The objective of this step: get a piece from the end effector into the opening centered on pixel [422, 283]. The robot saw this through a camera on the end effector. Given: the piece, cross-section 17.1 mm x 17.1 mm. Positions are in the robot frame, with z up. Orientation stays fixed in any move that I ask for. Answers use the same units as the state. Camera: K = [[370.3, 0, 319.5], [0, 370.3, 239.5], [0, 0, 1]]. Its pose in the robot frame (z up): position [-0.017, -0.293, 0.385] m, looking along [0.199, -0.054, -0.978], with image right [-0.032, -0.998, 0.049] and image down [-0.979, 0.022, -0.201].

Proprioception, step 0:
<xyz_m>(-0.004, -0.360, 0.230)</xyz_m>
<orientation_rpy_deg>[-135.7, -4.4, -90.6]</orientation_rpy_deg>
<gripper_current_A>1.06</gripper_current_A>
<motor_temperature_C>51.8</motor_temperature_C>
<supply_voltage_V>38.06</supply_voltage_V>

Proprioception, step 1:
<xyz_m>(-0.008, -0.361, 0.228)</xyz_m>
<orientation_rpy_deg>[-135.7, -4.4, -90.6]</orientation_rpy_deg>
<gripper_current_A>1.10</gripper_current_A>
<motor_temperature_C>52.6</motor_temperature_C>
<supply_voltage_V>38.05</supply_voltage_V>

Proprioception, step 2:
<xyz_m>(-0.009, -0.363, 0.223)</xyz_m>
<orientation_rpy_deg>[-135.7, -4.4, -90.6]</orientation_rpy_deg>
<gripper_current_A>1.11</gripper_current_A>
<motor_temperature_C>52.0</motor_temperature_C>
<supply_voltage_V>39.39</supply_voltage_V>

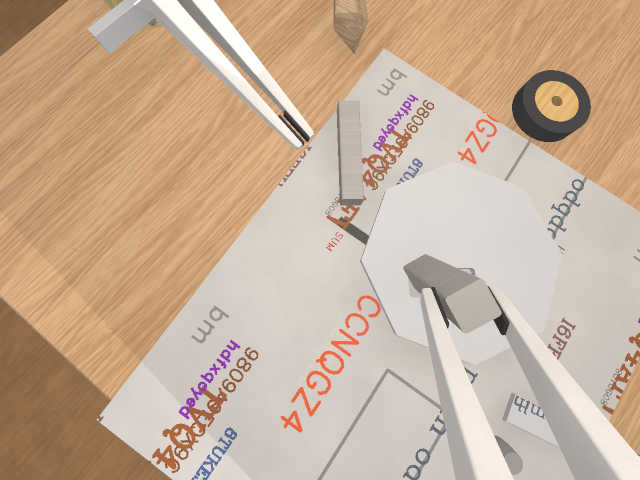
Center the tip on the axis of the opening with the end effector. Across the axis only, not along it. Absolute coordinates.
(-0.014, -0.373, 0.223)
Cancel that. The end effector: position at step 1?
(-0.008, -0.361, 0.228)
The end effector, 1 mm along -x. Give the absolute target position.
(-0.010, -0.363, 0.223)
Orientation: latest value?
[-135.7, -4.4, -90.6]
